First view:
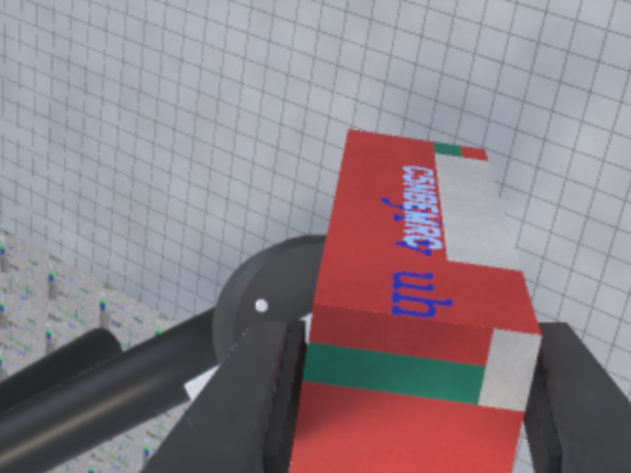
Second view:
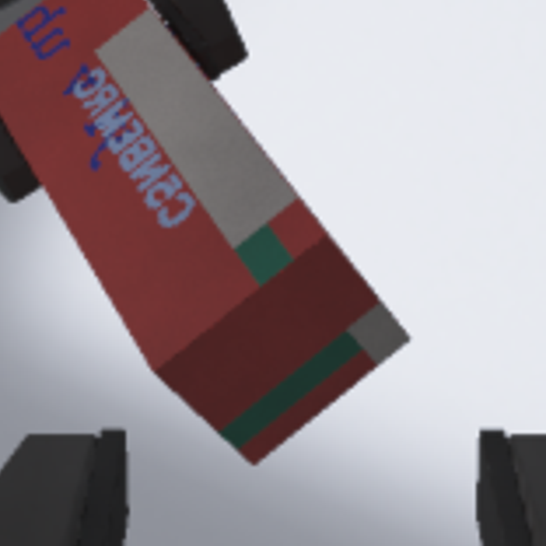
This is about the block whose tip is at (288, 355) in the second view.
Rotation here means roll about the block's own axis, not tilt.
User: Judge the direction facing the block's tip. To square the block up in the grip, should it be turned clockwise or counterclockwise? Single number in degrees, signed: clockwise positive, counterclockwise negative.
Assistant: 9
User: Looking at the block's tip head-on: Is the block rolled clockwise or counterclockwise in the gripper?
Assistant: Counterclockwise
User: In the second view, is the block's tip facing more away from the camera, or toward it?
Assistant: Toward
